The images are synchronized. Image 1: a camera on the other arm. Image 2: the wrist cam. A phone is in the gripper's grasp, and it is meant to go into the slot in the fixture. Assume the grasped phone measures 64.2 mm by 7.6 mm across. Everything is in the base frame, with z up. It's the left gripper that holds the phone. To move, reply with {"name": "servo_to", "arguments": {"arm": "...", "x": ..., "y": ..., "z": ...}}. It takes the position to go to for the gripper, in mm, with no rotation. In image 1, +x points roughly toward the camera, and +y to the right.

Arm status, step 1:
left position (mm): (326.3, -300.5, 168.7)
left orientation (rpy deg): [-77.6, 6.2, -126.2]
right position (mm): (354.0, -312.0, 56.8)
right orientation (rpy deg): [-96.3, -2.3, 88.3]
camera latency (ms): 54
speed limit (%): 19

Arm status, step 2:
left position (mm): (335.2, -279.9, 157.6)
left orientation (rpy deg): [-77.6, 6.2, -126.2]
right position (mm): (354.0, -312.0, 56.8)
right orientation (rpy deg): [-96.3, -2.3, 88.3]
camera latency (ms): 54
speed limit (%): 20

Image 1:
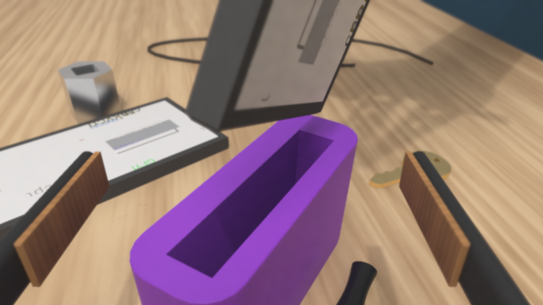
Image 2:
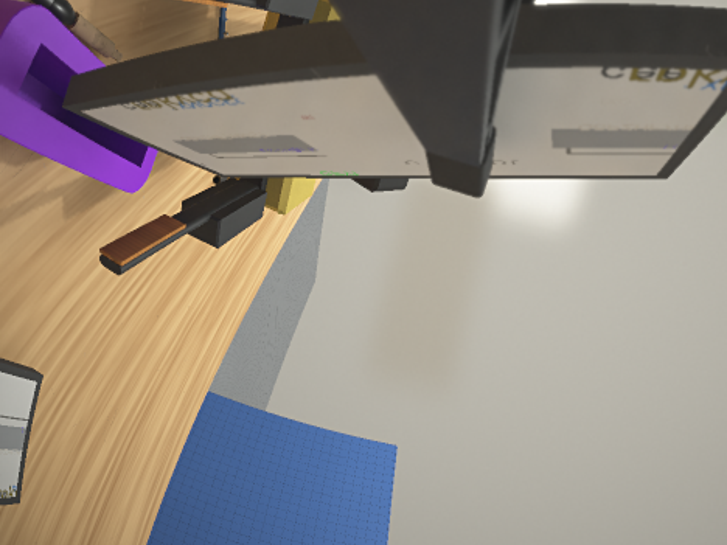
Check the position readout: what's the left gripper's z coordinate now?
157.6 mm

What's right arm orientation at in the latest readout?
[-96.3, -2.3, 88.3]
